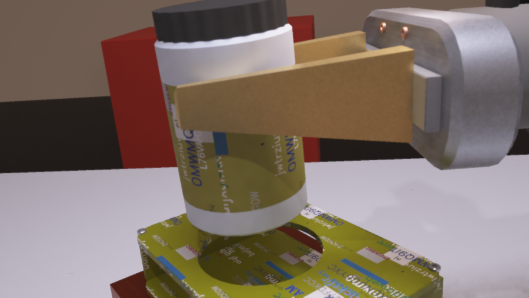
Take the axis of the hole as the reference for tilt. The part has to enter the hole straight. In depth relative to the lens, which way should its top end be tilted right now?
Away from the lens
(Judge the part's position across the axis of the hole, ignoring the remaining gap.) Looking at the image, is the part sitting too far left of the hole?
Yes
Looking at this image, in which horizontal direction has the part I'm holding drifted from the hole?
To the left.
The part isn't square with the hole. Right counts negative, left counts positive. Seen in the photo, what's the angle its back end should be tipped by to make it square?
-2°
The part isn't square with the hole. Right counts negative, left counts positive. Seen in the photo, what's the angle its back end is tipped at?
2°
